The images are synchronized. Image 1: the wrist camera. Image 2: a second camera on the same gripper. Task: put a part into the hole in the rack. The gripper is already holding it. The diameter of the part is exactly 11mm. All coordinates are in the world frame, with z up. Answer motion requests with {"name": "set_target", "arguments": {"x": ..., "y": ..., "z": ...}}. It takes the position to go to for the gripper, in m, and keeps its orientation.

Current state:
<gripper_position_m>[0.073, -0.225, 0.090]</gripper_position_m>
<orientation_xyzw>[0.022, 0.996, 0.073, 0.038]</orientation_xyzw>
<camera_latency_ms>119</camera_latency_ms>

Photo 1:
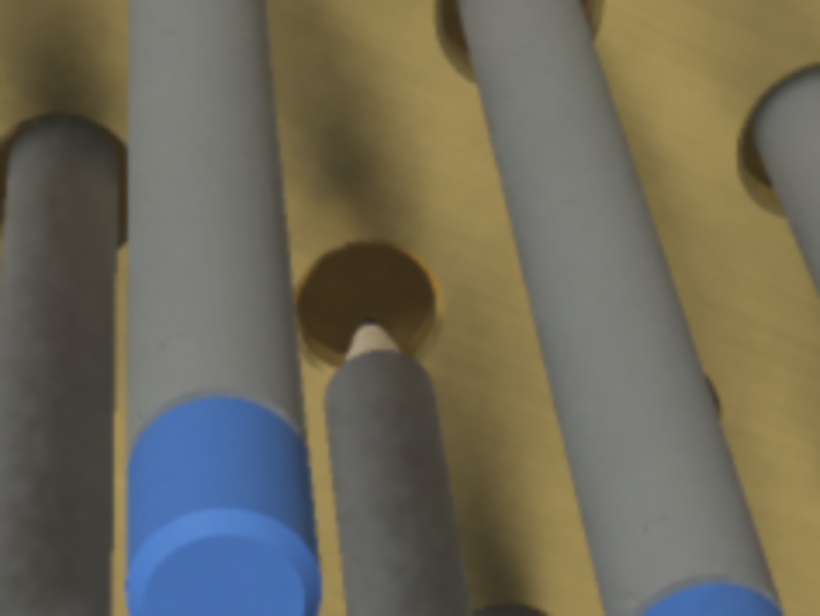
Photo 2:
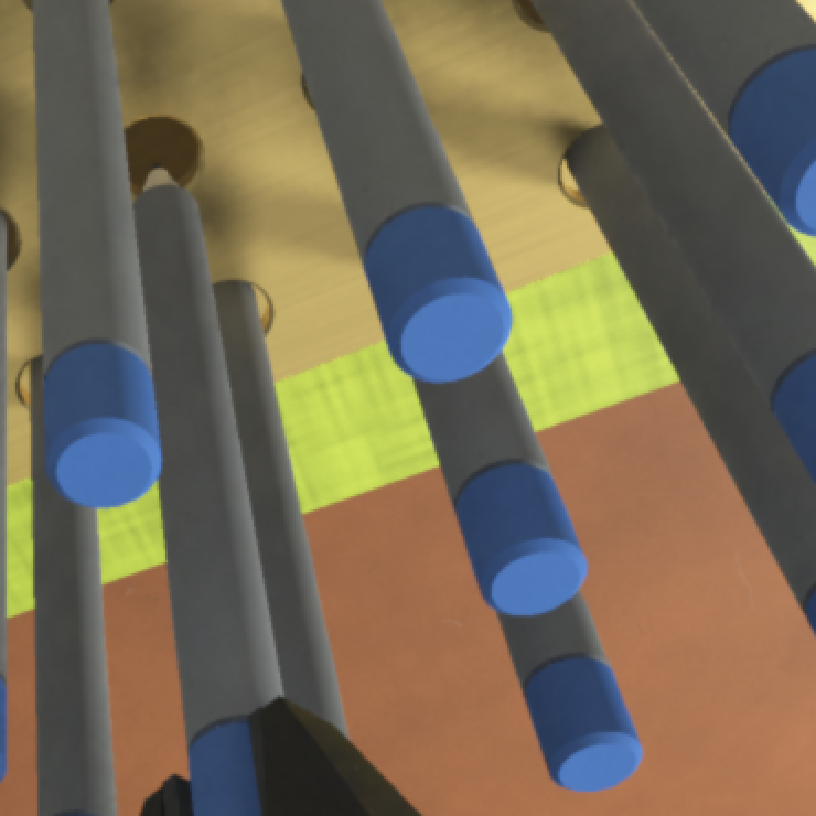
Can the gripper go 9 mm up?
{"name": "set_target", "arguments": {"x": 0.073, "y": -0.225, "z": 0.099}}
